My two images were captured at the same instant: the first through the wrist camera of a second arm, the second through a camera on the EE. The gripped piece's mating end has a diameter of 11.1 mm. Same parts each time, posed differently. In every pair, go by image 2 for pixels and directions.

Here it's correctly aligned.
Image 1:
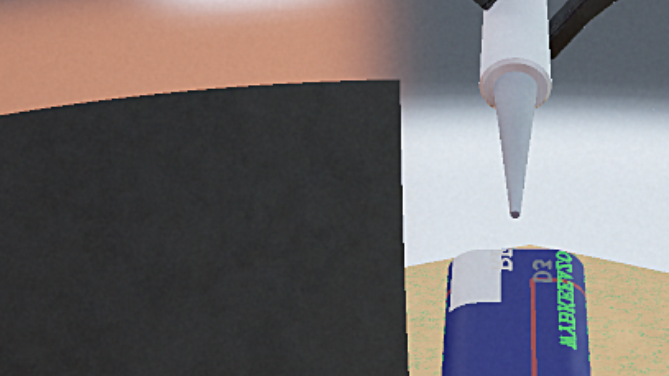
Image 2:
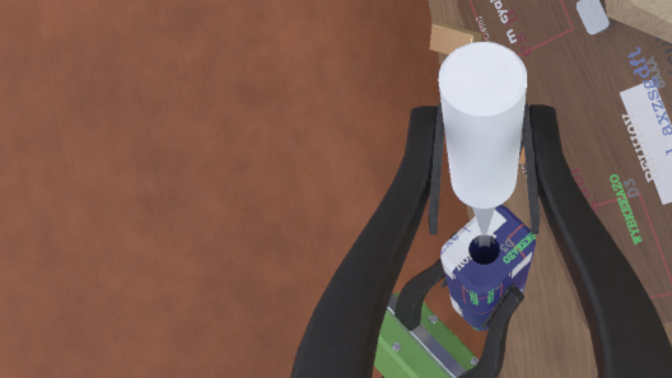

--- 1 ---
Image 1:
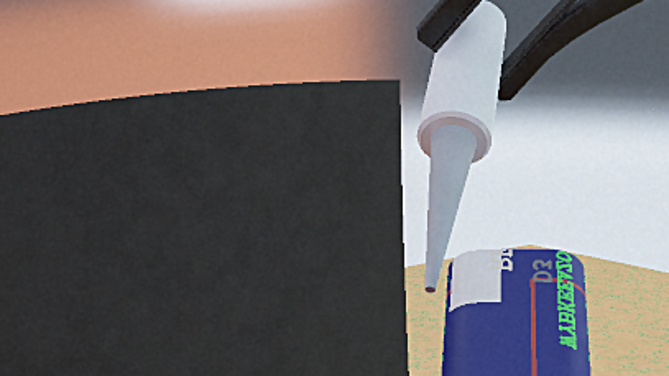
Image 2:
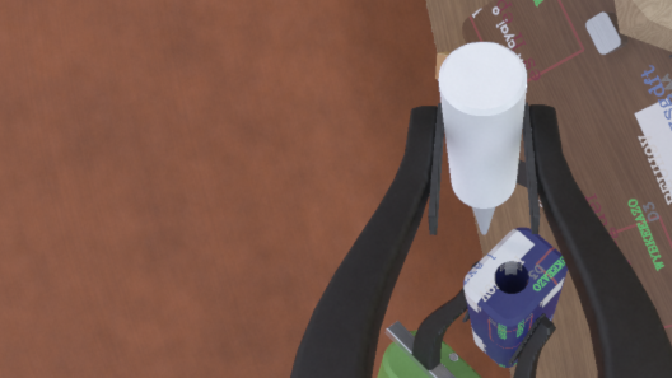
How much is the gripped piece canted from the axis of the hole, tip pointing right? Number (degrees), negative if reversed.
-1
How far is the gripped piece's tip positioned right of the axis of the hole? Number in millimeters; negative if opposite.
-9
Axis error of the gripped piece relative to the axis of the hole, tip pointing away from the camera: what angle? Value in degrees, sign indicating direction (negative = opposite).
3
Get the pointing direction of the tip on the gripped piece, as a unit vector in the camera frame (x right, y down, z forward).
[0.01, 0.46, 0.89]
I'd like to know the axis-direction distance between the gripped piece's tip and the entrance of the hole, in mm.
4 mm

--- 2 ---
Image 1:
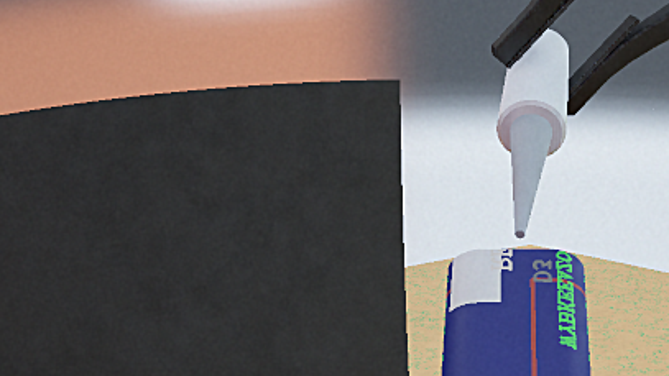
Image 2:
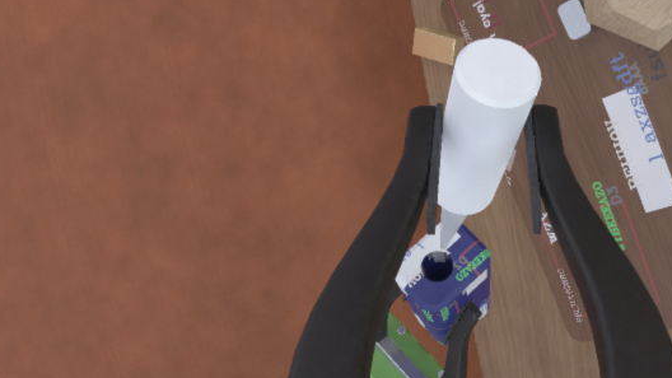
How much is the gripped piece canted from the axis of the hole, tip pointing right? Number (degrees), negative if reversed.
-11
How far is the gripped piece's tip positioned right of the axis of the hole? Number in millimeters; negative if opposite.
4
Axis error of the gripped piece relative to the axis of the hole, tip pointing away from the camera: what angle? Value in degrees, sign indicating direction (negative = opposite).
-2
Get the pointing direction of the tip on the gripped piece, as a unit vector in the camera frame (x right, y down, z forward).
[-0.16, 0.52, 0.84]
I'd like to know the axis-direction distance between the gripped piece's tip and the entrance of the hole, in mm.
19 mm
